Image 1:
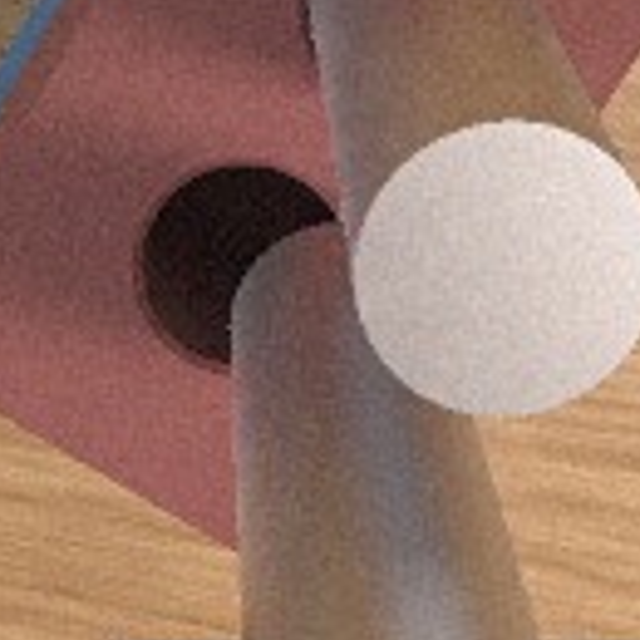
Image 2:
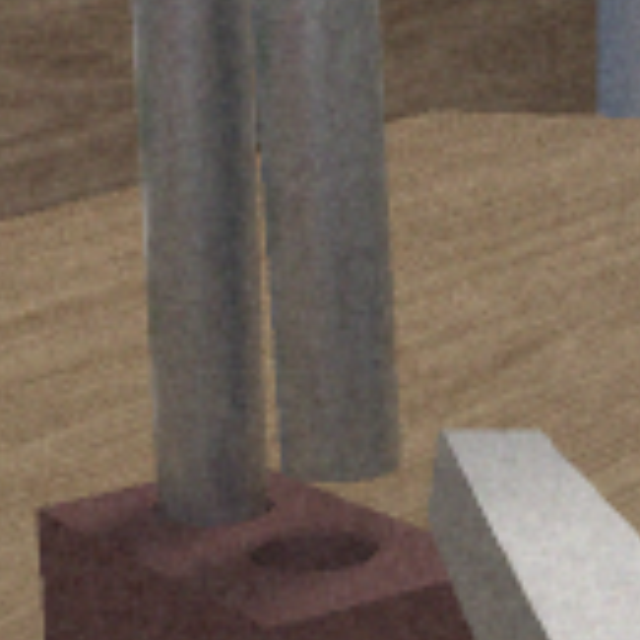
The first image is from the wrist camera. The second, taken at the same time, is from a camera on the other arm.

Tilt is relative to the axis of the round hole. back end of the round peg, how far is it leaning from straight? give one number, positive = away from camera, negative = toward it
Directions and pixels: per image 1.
-2°
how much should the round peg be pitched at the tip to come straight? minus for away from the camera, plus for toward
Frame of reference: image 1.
+2°
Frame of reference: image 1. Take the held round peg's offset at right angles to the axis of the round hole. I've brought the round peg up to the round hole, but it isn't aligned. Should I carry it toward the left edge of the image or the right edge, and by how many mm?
The left edge, 5.6 mm
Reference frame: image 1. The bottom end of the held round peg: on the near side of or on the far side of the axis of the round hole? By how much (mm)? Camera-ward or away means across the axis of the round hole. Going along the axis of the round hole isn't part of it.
2.1 mm to the far side
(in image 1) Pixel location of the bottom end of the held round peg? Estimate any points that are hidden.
(336,328)
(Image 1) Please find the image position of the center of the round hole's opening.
(245,269)
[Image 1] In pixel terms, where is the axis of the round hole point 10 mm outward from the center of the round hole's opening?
(247,312)
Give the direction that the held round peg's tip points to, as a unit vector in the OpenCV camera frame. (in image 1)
[0.00, -0.39, 0.92]
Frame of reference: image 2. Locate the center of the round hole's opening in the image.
(310,549)
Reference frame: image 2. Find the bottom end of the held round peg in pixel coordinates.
(341,466)
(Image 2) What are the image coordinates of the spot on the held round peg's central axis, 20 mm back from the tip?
(331,296)
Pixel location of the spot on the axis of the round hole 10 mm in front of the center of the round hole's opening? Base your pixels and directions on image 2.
(308,466)
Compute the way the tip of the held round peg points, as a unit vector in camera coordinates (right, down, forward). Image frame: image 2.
[0.11, 0.96, 0.27]
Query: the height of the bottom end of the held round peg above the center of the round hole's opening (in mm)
8.5
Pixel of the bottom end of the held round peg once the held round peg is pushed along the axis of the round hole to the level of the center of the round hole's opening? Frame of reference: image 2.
(342,535)
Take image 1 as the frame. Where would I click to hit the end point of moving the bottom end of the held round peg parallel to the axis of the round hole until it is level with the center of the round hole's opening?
(331,291)
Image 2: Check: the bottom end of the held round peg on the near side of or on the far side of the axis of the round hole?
far side
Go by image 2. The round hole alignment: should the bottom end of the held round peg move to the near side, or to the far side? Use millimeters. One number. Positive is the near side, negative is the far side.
4.7
